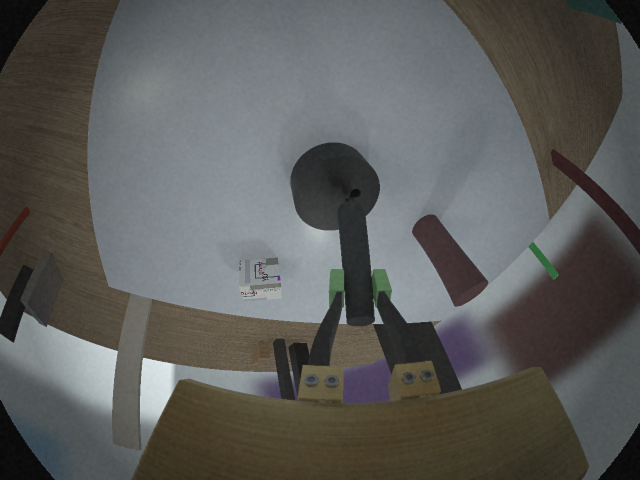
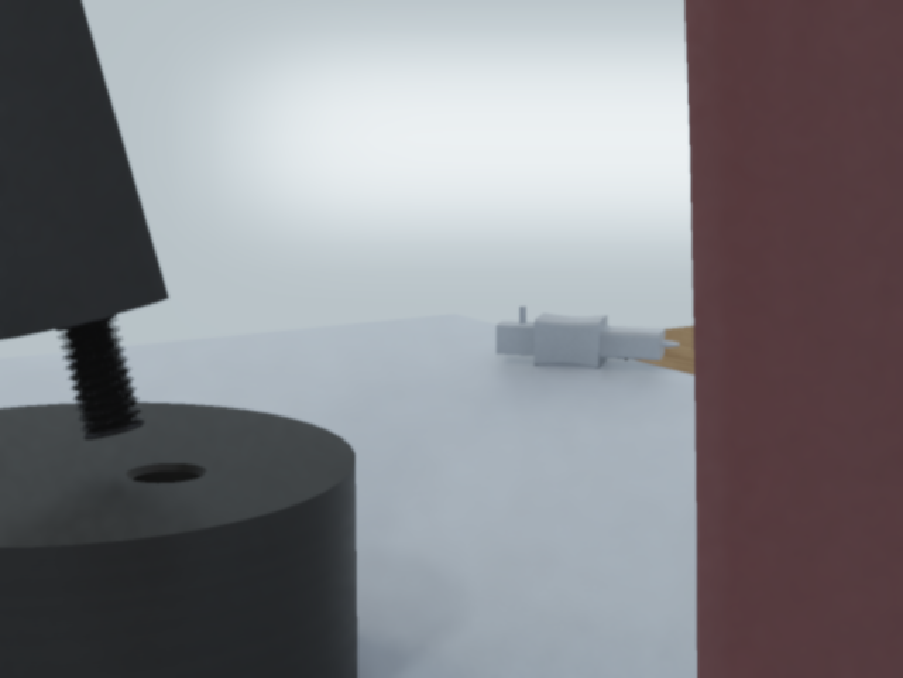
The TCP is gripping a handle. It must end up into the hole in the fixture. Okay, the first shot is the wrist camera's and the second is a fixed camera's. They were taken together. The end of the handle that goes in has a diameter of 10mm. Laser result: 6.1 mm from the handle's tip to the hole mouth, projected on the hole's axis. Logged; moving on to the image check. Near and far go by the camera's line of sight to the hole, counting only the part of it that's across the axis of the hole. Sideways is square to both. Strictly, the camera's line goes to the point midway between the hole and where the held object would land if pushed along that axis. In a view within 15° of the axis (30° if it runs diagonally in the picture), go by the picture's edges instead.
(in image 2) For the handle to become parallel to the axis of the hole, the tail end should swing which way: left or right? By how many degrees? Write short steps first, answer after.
Tip at [114, 431]
50 mm back along its center line: [31, 111]
If it were straight, that would be at [102, 102]
The difference has a component of 73.1 px left
At about 6.85 px/mm, that's 73.1 / 6.85 = 10.7 mm
Its tail end leans asin(10.7 / 50) = 12° that way, so its tip points right
Final answer: 12 degrees right
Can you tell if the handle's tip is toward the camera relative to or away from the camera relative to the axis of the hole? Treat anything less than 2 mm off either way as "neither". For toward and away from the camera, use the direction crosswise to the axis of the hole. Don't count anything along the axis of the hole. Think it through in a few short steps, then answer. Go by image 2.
Image 2: tip at [114, 431], hole at [166, 472]
Image 1: tip at [349, 199], hole at [355, 193]
Let g be the gap along the axis, d the offset away from image 2's camera, and s the offset to the right in image 2
s ≈ -7.6 mm
In image 2 it looks 6.6 mm out along the axis: 0.97 g + 0.25 d = 6.6
In image 1 it looks 2.4 mm out along the axis: 0.63 g - 0.77 d - 0.11 s = 2.4
Solving: g = 6.1 mm, d = 2.9 mm
Final answer: away
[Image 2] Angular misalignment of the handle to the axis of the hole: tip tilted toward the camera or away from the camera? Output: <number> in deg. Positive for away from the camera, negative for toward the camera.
-6
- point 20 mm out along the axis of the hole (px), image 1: [362, 205]
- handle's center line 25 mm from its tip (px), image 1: [351, 216]
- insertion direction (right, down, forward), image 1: [-0.23, -0.68, 0.70]
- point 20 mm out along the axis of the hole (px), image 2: [162, 344]
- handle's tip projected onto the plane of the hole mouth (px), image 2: [116, 470]
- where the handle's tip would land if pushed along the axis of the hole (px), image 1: [348, 196]
